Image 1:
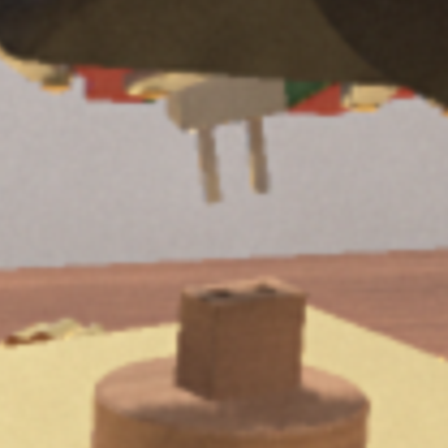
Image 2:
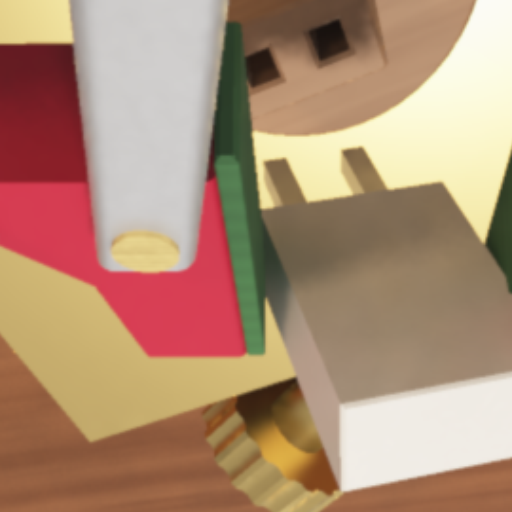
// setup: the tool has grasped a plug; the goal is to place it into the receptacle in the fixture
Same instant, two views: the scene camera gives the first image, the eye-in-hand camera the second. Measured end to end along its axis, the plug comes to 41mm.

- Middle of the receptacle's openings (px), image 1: [244, 289]
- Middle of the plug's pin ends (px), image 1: [236, 196]
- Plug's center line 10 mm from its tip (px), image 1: [229, 137]
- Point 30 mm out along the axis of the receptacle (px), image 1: [256, 106]
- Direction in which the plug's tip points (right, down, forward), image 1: [0.05, 0.94, 0.35]
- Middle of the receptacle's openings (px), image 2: [294, 56]
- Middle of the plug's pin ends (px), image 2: [313, 164]
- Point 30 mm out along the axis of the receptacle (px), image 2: [310, 227]
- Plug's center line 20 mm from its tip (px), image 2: [370, 275]
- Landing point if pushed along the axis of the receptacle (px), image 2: [306, 89]
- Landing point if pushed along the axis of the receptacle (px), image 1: [230, 283]
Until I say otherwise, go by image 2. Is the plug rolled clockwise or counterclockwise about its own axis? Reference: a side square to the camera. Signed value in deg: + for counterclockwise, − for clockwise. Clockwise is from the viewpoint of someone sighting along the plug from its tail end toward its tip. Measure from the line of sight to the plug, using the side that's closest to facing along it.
-24
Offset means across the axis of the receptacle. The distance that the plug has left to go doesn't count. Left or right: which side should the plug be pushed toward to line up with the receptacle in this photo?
left
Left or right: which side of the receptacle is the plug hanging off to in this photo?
right
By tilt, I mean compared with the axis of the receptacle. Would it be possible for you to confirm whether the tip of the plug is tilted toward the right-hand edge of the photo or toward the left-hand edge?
It is tilted toward the left-hand edge.
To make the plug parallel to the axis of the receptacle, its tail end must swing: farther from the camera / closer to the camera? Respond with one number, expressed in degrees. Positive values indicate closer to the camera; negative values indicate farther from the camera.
-3
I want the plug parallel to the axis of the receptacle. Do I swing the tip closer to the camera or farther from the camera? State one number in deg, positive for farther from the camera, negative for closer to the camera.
-3
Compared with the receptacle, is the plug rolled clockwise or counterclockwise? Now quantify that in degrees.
20° clockwise
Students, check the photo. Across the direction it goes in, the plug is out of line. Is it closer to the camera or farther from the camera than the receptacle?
Farther
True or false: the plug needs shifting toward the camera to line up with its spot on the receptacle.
True
